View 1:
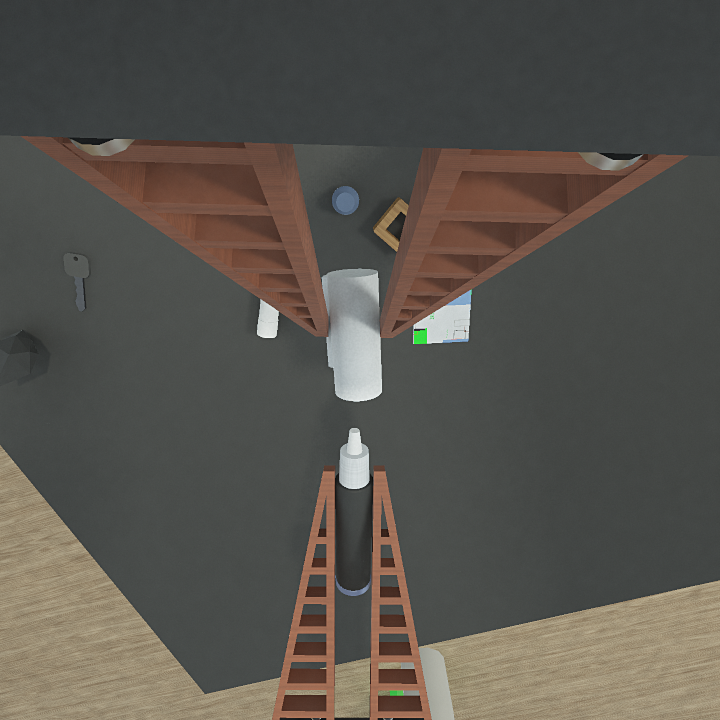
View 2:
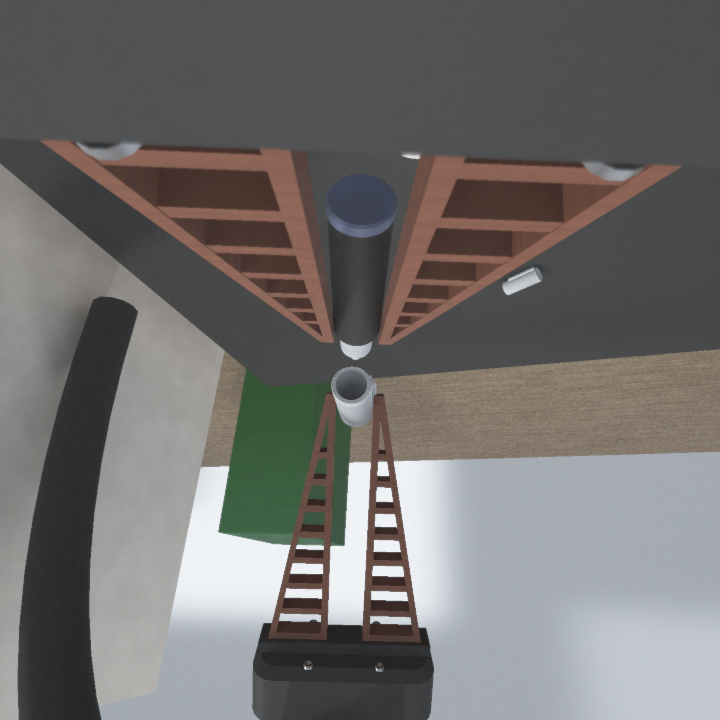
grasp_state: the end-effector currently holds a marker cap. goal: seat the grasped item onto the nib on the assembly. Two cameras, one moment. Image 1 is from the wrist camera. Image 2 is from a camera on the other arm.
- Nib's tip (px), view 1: (354, 430)
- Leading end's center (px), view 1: (358, 391)
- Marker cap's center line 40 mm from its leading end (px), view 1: (352, 281)
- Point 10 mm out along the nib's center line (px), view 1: (354, 408)
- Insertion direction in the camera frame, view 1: [-0.01, 0.91, 0.41]
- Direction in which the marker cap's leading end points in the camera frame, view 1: [0.05, 0.94, 0.35]
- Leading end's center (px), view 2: (351, 384)
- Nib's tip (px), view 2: (355, 355)
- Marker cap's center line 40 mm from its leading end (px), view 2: (355, 409)
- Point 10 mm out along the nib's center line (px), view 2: (355, 365)
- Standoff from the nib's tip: 19.6 mm
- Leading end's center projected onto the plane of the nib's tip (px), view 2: (351, 366)
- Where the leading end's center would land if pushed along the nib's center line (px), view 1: (358, 437)
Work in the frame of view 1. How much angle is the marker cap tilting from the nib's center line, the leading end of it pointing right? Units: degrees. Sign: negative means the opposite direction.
3.5
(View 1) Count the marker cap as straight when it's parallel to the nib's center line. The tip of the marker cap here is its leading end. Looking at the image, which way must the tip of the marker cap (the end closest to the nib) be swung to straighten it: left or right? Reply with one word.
left
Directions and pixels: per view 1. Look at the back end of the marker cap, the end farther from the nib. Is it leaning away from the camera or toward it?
Away
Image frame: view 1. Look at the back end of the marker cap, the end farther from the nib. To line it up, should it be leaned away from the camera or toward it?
Toward it
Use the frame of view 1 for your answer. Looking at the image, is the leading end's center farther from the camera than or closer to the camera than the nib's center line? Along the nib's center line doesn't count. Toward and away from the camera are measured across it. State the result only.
Closer
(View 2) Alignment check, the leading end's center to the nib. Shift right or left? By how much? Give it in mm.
Right, 1.4 mm
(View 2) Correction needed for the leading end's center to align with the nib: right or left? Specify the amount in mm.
Right, 1.4 mm
